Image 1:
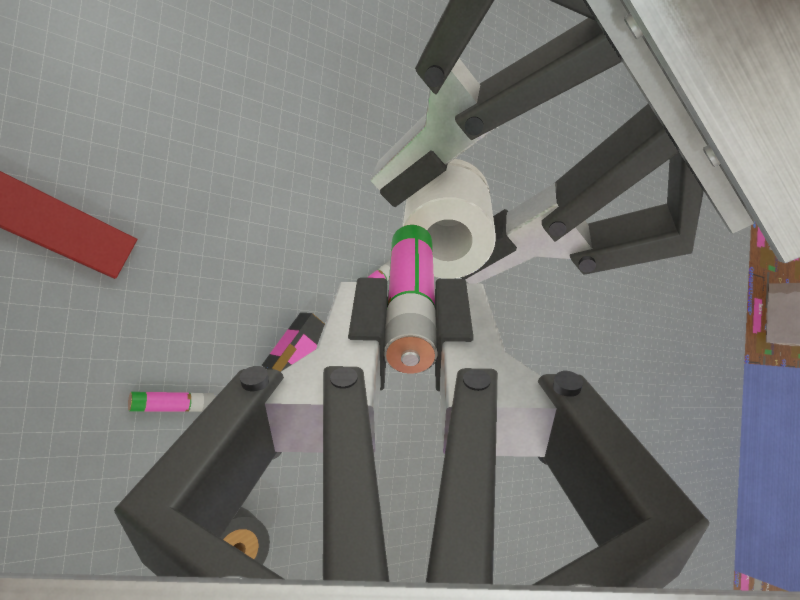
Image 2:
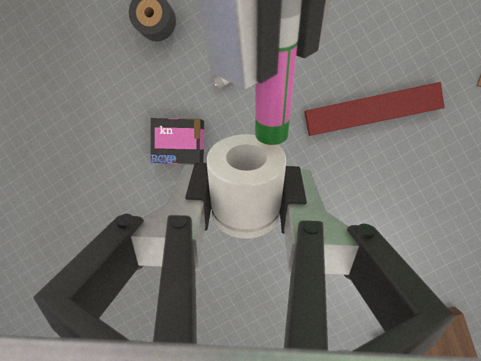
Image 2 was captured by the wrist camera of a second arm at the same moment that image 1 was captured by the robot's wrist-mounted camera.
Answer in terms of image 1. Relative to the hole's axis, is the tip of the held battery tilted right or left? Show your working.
Tip at [411, 241]
30 mm back along its center line: [411, 311]
If it were straight, that would be at [404, 313]
The difference has a component of 6.7 px right
At about 4.64 px/mm, that's 6.7 / 4.64 = 1.4 mm
Its tail end leans asin(1.4 / 30) = 3° that way, so its tip points left
=> left
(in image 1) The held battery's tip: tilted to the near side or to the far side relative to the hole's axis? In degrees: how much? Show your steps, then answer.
Tip at [411, 241]
30 mm back along its center line: [411, 311]
If it were straight, that would be at [404, 313]
The difference has a component of 1.5 px to the near side
At about 3.65 px/mm, that's 1.5 / 3.65 = 0.4 mm
Its tail end leans asin(0.4 / 30) = 1° that way, so its tip points to the far side
=> 1° to the far side
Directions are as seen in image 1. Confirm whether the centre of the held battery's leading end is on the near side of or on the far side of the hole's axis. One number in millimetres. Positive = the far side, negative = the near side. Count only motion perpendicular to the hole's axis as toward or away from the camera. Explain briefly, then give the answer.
Image 1: tip at [411, 241], hole at [448, 240]
Image 2: tip at [271, 135], hole at [246, 156]
Let g be the gap along the axis, d the offset away from image 1's camera, and s the offset to the right in image 1
s ≈ -9.5 mm
In image 1 it looks 0.2 mm out along the axis: 0.51 g + 0.86 d + 0.06 s = 0.2
In image 2 it looks 7.0 mm out along the axis: 0.77 g + 0.44 d - 0.46 s = 7.0
Solving: g = 4.4 mm, d = -1.7 mm
=> -1.7
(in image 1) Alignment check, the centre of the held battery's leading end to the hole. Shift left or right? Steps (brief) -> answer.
Tip at [411, 241], hole at [448, 240]
Gap along the axis ≈ 4.4 mm
Pushed straight in, it lands at [412, 233]
Its miss has a component of 35.6 px left
Scale that way ≈ 3.75 px/mm
Offset = 35.6 / 3.75 = 9.5 mm
=> right
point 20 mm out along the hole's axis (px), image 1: [448, 283]
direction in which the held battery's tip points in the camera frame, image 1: [0.02, -0.59, 0.81]
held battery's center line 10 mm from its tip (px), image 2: [272, 108]
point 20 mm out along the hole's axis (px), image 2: [247, 100]
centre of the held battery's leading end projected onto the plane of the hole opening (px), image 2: [270, 146]
